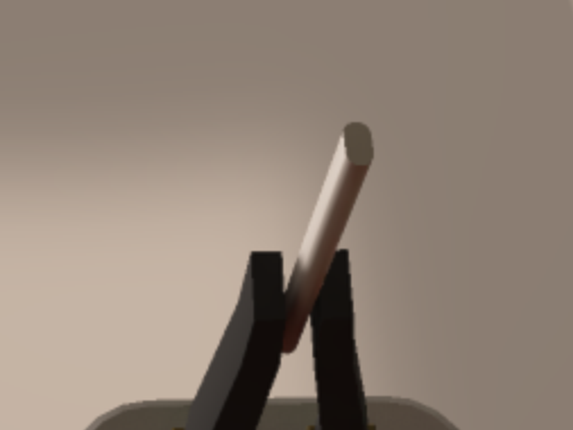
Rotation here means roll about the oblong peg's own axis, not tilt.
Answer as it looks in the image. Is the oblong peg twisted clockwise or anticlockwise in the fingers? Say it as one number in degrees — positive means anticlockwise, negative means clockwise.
1.7
